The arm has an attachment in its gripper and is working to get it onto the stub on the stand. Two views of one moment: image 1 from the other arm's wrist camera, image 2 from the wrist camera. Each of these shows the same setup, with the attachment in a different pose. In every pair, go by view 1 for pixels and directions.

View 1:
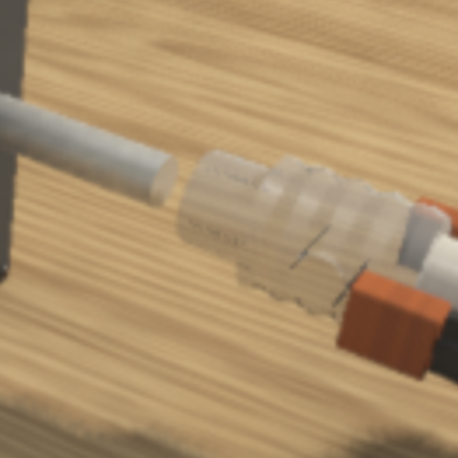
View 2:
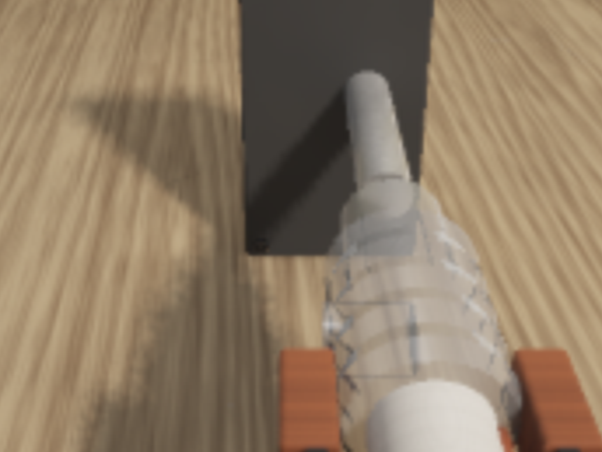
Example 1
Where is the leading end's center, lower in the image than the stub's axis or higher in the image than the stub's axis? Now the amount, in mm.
0.0 mm

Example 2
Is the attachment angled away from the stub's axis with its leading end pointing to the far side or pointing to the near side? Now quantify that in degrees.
0°

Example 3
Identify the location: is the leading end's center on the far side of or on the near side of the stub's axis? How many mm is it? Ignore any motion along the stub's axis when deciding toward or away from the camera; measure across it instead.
0.0 mm

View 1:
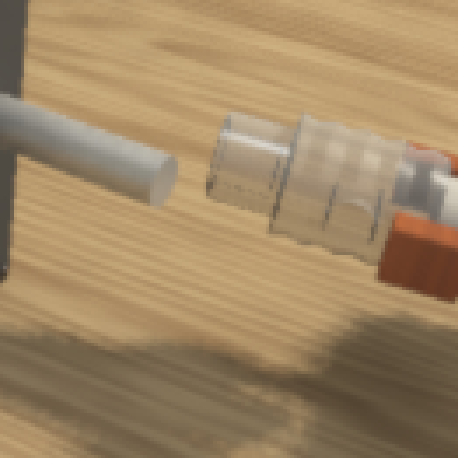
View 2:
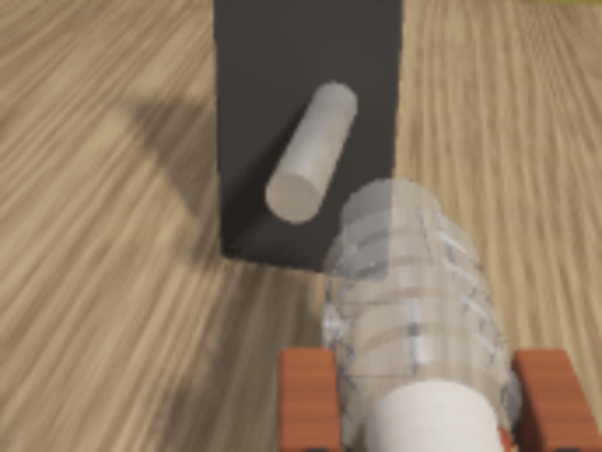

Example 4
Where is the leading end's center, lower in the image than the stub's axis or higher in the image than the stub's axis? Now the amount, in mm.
11.0 mm higher

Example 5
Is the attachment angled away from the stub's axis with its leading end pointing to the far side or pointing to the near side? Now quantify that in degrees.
13° to the near side

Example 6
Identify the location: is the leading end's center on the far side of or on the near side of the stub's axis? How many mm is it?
21.0 mm to the far side

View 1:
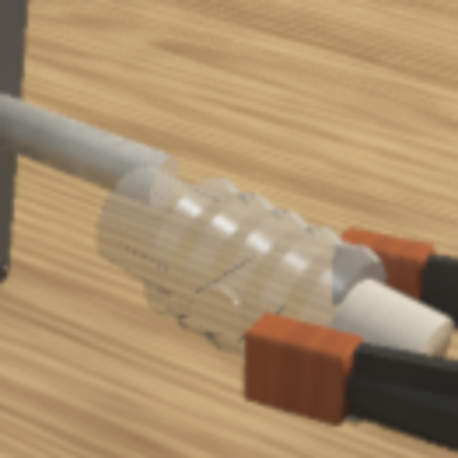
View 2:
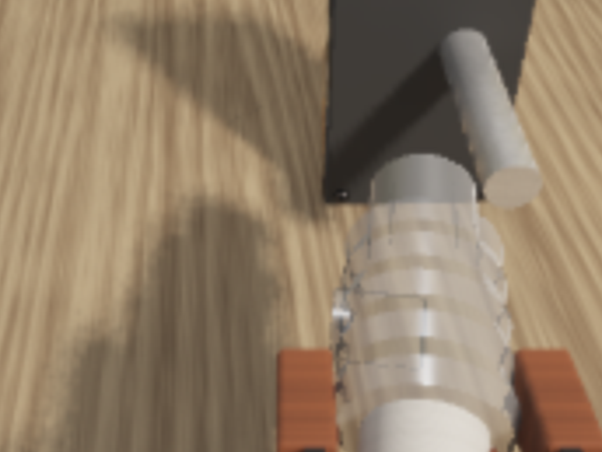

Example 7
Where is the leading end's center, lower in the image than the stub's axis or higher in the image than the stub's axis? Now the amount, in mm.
9.7 mm lower

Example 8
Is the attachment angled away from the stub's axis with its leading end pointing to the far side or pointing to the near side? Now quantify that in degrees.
8° to the far side

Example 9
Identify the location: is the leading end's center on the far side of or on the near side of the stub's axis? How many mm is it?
18.9 mm to the near side

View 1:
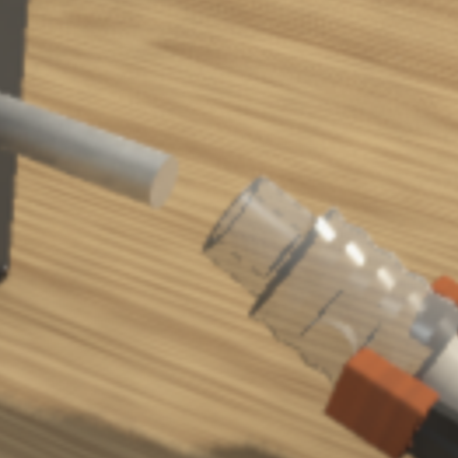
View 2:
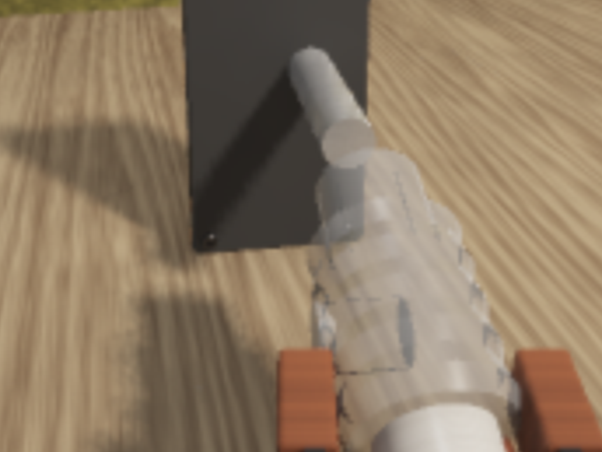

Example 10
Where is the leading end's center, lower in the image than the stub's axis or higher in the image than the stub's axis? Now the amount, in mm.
1.4 mm lower

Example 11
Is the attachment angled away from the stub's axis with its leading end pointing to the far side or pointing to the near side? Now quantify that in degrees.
9° to the near side

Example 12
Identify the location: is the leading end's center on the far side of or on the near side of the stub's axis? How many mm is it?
0.8 mm to the far side

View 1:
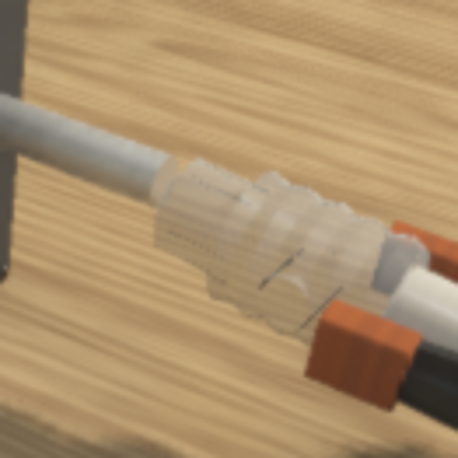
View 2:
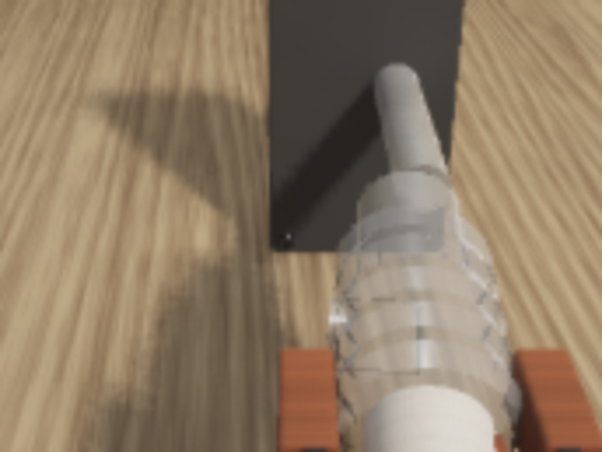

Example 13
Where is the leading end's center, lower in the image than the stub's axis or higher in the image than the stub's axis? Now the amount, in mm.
3.4 mm lower

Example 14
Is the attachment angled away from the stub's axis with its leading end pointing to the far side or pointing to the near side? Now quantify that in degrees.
2° to the far side

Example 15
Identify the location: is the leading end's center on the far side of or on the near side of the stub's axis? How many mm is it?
3.2 mm to the near side
